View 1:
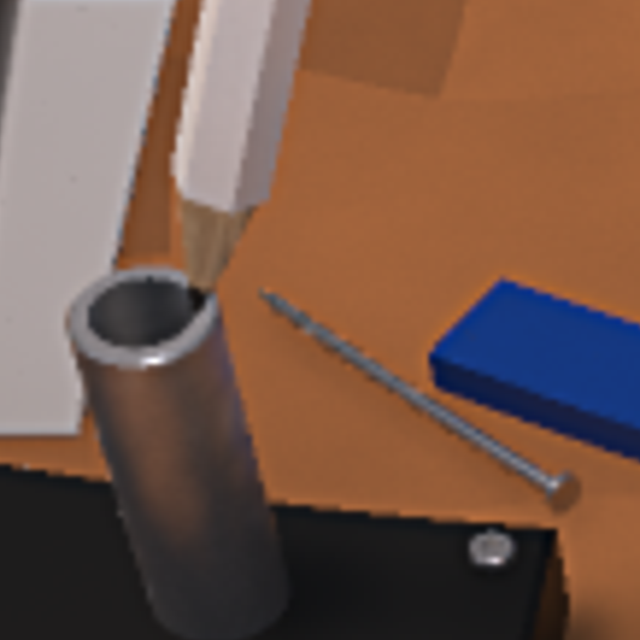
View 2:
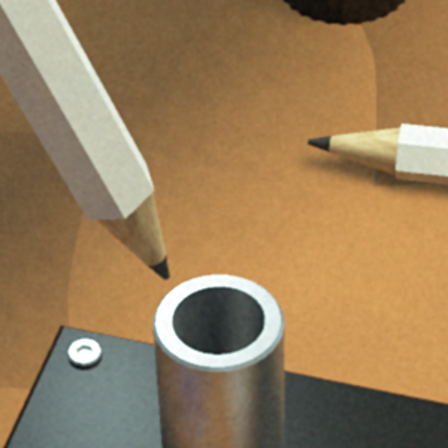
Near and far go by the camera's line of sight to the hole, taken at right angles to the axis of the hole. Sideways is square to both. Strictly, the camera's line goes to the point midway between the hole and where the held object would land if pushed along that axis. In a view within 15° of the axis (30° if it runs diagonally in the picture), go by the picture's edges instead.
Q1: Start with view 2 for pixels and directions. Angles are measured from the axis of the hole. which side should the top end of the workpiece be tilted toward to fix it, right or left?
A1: right
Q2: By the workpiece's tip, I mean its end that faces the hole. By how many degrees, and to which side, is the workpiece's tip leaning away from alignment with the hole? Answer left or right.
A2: 19 degrees, right
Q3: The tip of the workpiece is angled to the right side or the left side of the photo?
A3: It is angled to the right side.
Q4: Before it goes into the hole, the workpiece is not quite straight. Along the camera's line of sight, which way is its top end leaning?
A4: Toward the camera
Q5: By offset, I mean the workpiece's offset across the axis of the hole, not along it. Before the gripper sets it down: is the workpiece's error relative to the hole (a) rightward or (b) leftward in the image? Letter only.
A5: b
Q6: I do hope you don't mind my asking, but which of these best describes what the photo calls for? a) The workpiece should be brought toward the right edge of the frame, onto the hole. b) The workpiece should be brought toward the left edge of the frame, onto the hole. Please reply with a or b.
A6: a
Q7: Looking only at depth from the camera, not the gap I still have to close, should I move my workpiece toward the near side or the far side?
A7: Toward the near side.
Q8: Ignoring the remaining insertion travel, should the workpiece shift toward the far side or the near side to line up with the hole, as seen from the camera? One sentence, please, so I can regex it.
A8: It should shift toward the near side.
